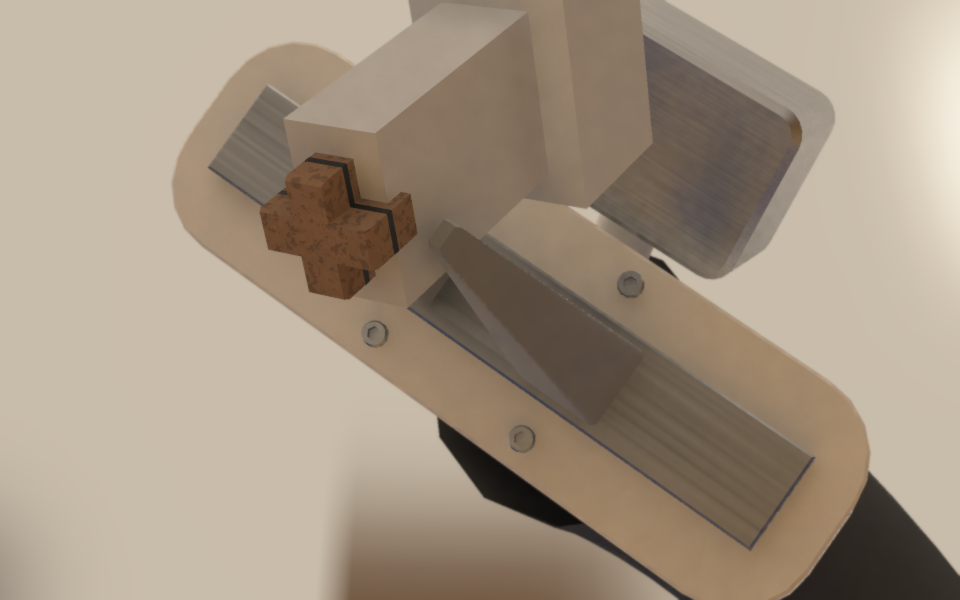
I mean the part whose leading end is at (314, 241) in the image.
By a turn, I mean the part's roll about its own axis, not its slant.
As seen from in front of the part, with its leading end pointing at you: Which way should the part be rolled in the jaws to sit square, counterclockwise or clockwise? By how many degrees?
26° clockwise
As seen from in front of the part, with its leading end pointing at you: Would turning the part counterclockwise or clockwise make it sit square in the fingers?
Clockwise
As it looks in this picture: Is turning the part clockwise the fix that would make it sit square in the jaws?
Yes
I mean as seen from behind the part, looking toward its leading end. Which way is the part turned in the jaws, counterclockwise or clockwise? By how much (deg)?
26° clockwise
